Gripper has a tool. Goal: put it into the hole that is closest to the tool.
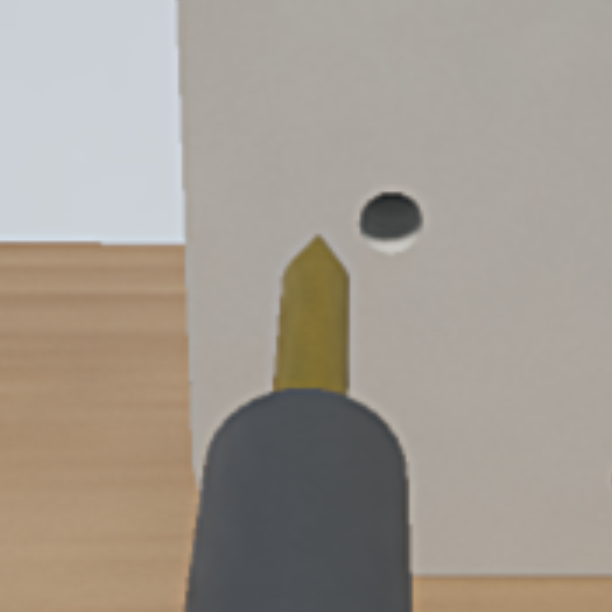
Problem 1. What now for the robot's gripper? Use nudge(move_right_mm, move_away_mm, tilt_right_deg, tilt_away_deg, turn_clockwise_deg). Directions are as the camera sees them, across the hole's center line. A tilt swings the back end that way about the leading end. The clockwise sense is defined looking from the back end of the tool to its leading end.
nudge(5.5, 4.4, 3, 0, 0)
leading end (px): (318, 239)
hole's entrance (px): (391, 222)
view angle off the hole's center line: 24°
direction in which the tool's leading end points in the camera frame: [-0.02, -0.65, 0.76]
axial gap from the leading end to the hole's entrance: 12 mm
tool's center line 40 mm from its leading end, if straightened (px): (335, 566)
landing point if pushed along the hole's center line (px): (314, 174)
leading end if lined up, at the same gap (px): (400, 290)
